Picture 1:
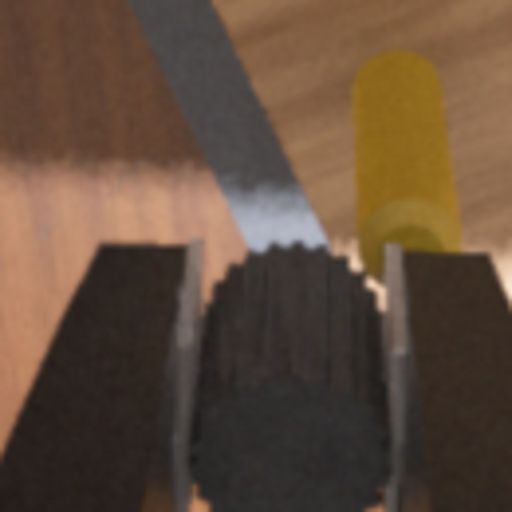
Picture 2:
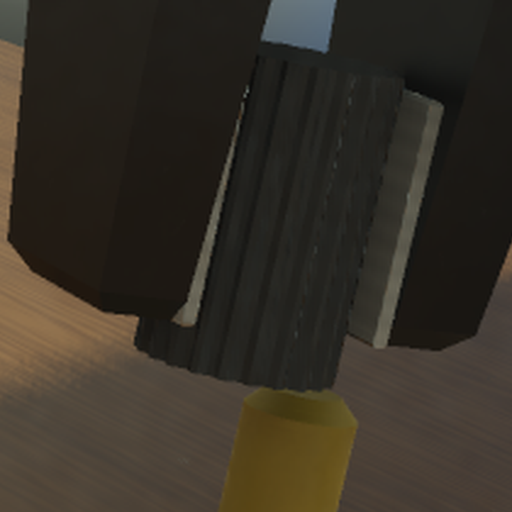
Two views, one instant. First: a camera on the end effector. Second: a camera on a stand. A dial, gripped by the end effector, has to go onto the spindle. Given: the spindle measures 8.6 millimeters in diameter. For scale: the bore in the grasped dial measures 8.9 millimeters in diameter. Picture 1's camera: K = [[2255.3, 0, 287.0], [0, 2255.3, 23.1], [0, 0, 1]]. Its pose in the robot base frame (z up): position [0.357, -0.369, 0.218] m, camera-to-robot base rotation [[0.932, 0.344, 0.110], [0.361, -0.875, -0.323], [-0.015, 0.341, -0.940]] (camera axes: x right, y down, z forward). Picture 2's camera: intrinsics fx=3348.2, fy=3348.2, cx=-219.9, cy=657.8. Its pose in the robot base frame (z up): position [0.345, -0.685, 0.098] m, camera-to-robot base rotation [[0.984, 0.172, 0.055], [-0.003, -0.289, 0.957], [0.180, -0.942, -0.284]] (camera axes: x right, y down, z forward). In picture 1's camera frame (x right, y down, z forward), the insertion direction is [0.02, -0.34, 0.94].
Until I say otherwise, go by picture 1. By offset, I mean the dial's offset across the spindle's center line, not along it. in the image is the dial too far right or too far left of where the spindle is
too far left
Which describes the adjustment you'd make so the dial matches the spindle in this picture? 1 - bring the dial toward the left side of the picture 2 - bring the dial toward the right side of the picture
2
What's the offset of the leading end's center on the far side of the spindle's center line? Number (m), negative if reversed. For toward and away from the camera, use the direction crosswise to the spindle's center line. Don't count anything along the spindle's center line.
0.0045
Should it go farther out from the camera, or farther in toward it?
Farther in toward the camera, 4.5 mm.
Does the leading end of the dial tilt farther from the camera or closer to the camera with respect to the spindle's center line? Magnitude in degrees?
0°
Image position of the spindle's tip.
[410, 255]
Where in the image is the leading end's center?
[293, 321]
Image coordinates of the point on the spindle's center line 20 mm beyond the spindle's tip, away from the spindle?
[420, 375]
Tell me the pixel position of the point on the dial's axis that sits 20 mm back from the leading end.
[290, 448]
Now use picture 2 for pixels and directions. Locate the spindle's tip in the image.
[305, 391]
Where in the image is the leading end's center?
[233, 364]
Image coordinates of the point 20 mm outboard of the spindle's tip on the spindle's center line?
[367, 125]
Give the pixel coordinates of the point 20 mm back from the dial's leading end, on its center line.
[295, 88]
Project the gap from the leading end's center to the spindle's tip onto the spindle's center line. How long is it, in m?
0.0024 m
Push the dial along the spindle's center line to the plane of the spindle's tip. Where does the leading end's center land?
[226, 397]
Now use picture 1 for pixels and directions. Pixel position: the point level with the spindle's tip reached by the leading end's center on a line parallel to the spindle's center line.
[294, 307]
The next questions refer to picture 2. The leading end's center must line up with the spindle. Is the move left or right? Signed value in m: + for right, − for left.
0.0055
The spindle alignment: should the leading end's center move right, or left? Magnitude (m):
Right, 0.0055 m
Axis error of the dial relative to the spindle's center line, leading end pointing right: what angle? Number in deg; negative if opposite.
0
